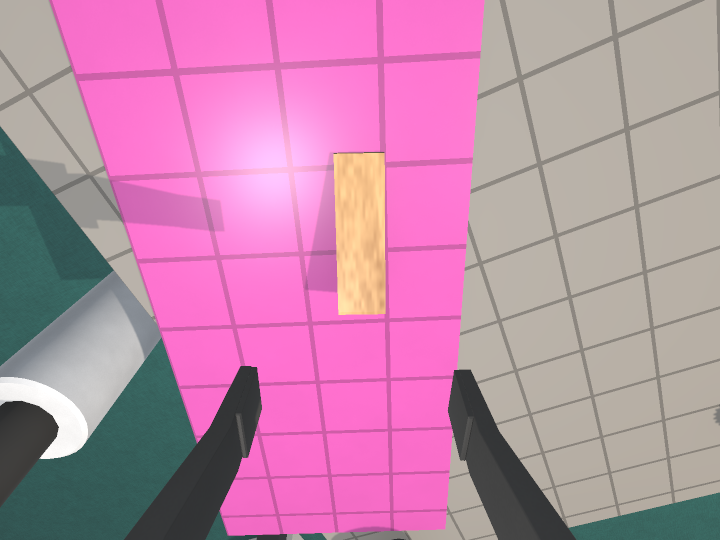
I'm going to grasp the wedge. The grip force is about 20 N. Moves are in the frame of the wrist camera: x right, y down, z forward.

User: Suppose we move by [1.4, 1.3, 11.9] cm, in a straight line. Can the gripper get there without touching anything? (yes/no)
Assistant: yes
